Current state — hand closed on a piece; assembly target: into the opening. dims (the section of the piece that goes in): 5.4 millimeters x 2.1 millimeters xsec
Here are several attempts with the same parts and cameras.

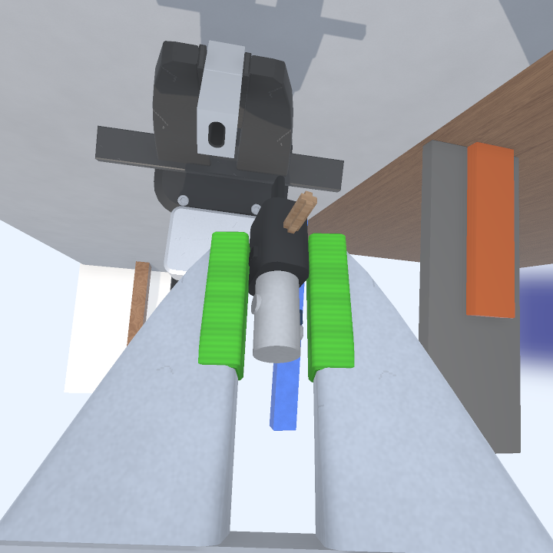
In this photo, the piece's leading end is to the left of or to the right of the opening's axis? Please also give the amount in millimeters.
right, 14.4 mm

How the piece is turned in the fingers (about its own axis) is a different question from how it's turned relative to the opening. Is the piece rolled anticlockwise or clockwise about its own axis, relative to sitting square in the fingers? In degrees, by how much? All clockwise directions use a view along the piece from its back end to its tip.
clockwise, 20°

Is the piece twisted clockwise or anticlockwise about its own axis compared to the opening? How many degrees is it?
clockwise, 11°

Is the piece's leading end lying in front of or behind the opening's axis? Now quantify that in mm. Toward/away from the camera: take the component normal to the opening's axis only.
behind, 12.4 mm

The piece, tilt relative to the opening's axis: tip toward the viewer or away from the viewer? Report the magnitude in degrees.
away, 2°
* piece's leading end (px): (278, 183)

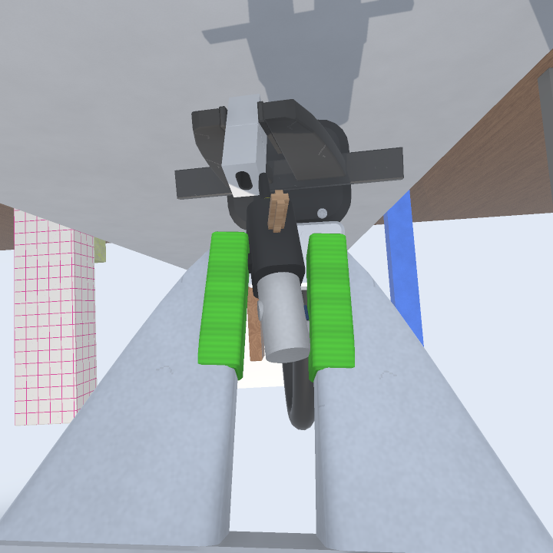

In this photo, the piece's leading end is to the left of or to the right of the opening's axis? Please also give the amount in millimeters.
right, 4.5 mm

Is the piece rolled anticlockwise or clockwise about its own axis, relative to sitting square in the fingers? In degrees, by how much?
clockwise, 5°

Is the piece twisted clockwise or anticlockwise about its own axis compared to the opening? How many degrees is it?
clockwise, 14°

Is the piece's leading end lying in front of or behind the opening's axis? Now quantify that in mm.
in front, 2.3 mm

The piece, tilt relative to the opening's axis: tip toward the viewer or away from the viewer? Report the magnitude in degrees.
away, 2°
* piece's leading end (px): (262, 180)

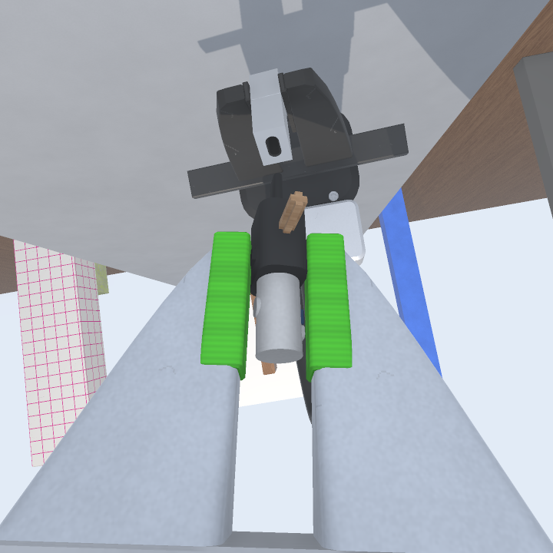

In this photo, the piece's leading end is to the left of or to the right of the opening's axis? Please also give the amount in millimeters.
left, 0.2 mm

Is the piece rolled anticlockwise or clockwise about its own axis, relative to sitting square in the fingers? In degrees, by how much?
clockwise, 14°

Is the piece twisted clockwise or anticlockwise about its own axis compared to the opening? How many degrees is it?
clockwise, 26°

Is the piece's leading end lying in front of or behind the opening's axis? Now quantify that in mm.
in front, 2.1 mm

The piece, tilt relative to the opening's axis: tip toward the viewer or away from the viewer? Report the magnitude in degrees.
toward, 1°
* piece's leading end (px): (276, 180)
